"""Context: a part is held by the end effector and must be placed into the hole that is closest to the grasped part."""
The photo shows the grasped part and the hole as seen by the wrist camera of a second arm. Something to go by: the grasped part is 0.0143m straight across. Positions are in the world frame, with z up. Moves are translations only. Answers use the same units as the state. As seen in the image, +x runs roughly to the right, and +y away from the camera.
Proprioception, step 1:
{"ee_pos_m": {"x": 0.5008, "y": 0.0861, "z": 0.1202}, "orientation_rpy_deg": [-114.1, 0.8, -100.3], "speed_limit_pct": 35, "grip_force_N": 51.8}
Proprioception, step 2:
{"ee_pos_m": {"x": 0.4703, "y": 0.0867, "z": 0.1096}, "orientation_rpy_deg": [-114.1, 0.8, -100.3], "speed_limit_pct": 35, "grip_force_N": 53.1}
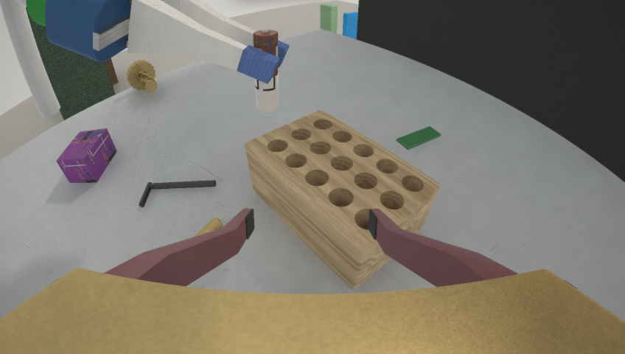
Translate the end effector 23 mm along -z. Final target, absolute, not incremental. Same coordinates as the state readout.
{"x": 0.4703, "y": 0.0867, "z": 0.0866}

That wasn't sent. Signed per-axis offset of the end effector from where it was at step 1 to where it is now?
{"x": -0.0305, "y": 0.0006, "z": -0.0106}

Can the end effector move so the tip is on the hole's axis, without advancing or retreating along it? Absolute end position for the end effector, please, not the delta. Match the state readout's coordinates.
{"x": 0.4746, "y": 0.0864, "z": 0.1096}

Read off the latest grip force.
53.1 N
